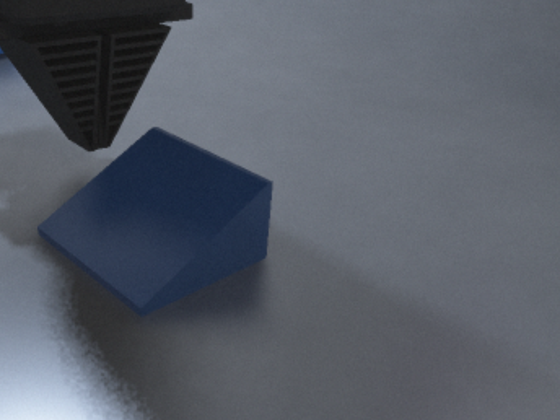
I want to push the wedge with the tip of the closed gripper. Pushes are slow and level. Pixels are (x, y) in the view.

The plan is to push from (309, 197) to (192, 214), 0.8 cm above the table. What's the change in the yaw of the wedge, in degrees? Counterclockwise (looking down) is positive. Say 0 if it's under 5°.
0
